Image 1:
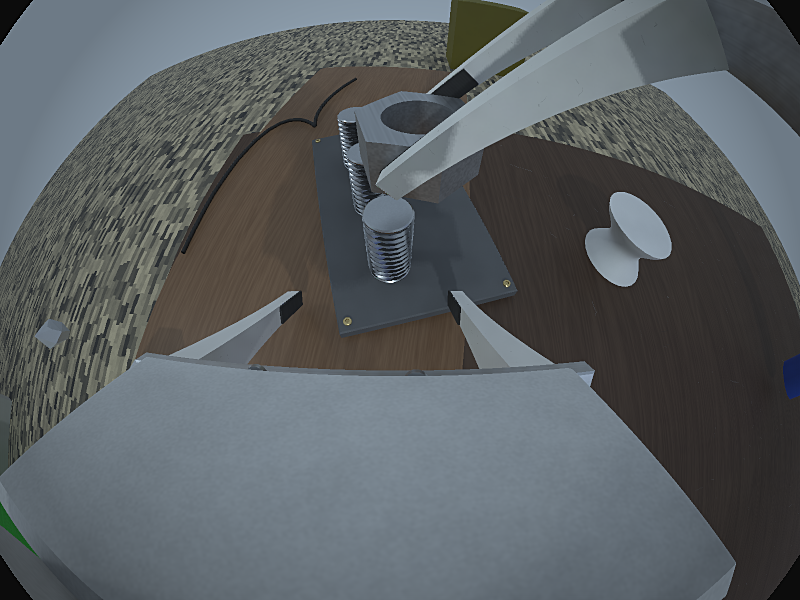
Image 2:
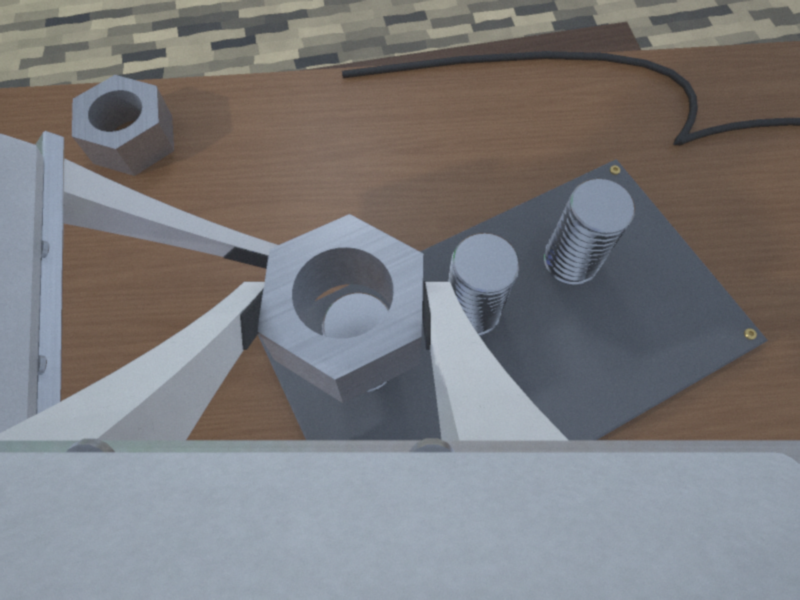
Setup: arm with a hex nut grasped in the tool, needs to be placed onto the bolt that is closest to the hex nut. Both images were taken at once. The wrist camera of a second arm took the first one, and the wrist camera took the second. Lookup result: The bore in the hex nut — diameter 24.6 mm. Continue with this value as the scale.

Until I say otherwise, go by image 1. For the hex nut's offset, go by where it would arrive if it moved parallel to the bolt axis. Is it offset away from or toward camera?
Toward
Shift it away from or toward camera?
Away
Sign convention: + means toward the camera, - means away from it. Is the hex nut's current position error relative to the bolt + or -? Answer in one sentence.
The error is +.
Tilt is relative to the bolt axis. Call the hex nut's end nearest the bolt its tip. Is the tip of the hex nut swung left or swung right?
It's swung right.
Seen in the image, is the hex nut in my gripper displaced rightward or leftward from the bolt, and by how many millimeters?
Rightward, 11 mm
